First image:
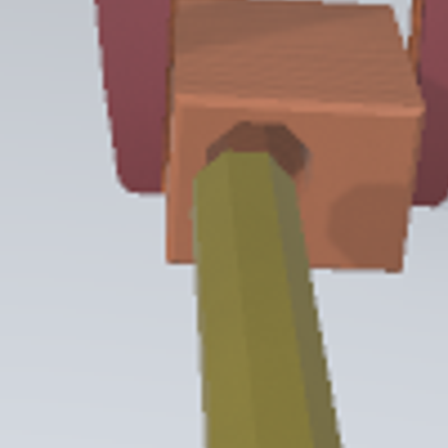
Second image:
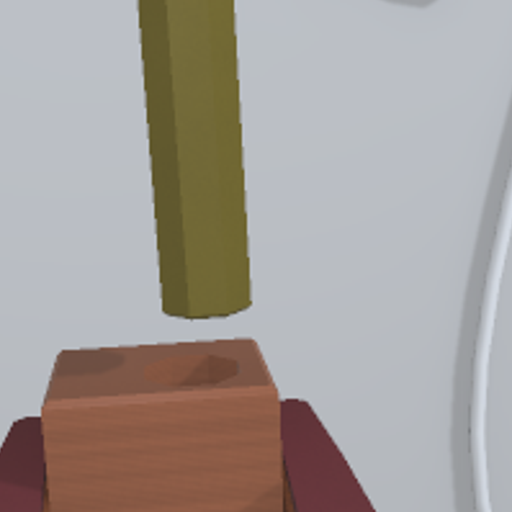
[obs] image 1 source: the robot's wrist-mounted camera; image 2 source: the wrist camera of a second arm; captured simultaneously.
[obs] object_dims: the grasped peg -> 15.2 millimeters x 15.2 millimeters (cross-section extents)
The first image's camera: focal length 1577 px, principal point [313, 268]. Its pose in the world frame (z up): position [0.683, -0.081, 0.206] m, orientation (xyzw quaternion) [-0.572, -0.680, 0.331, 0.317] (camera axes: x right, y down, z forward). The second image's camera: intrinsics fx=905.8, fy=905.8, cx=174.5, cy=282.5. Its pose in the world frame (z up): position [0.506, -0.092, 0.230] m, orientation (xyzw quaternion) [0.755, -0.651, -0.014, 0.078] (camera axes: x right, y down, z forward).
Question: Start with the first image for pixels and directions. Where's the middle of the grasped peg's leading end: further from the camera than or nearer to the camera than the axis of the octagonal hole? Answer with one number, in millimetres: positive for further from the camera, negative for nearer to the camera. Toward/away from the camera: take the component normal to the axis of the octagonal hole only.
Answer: -2.3

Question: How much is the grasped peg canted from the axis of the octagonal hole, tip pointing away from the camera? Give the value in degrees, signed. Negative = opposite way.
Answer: -0.2
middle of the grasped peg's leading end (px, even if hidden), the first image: [242, 194]
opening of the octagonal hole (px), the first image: [258, 170]
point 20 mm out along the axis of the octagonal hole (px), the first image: [264, 232]
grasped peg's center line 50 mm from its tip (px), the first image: [264, 382]
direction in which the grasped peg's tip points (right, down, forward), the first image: [-0.09, -0.51, 0.85]
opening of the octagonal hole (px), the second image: [191, 369]
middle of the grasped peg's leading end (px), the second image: [206, 308]
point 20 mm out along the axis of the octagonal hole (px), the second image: [185, 260]
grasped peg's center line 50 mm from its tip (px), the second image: [185, 8]
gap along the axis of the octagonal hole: 11.6 mm
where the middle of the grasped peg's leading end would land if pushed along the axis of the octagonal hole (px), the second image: [209, 371]
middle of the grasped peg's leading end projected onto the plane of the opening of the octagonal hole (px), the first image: [239, 159]

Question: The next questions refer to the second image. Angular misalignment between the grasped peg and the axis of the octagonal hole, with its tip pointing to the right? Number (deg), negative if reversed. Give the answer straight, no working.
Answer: 1.0

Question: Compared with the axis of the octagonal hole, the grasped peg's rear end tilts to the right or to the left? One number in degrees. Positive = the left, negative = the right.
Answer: 1.0
